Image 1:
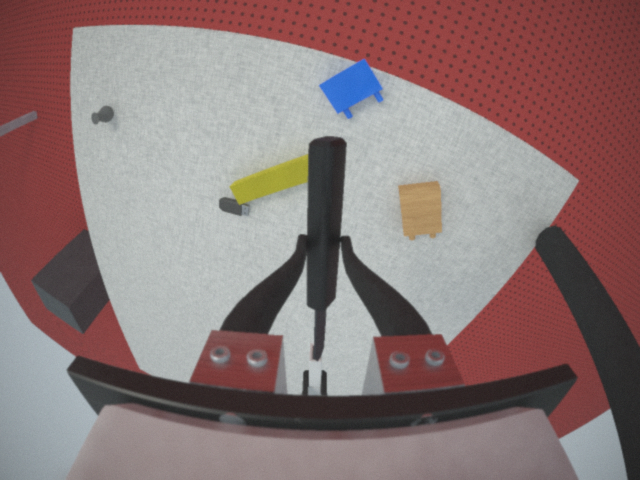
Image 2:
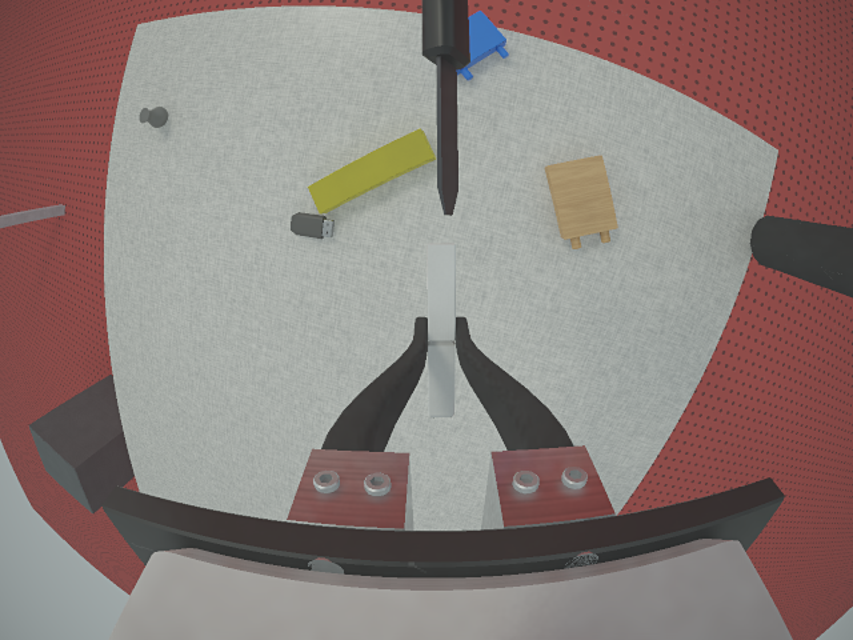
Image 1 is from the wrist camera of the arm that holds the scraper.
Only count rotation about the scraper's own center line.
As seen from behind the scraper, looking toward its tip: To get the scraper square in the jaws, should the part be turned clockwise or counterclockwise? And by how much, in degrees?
31° counterclockwise

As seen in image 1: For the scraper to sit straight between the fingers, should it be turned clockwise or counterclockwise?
counterclockwise

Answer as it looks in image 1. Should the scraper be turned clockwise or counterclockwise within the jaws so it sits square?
counterclockwise

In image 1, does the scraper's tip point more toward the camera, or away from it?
away
